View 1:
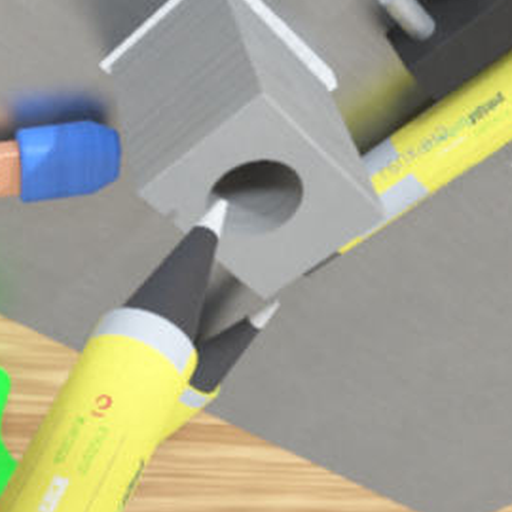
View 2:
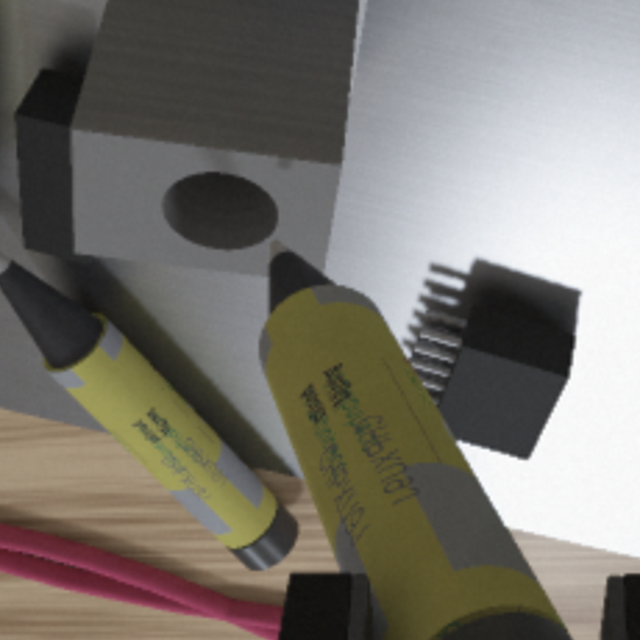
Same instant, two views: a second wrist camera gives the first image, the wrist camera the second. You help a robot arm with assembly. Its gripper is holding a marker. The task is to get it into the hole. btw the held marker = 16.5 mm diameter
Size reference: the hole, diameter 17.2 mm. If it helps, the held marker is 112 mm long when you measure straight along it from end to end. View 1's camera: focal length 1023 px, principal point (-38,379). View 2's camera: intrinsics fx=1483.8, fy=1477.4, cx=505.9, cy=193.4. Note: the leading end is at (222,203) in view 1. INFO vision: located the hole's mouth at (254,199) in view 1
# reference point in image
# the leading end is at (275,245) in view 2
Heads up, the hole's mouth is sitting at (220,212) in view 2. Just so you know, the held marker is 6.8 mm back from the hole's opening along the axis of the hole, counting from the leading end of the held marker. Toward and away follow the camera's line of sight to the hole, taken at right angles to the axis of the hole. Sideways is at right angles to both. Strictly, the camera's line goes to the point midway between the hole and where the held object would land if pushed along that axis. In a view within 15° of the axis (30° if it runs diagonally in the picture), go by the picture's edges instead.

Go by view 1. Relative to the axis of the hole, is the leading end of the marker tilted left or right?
right
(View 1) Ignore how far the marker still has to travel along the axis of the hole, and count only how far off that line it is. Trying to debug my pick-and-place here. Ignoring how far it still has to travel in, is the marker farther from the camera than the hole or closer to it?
Closer
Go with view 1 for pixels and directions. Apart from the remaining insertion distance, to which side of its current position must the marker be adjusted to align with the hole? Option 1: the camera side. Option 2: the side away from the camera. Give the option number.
2
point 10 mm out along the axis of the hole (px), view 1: (265,234)
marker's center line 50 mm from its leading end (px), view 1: (102,427)
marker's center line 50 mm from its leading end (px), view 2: (354,407)
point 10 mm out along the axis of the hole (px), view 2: (211,263)
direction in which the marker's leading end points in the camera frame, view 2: [-0.32, -0.35, 0.88]
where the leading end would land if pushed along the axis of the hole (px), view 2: (280,210)
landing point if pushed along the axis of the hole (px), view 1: (215,179)
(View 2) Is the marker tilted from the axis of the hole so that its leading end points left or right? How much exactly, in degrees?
left, 13 deg
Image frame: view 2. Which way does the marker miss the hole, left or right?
right
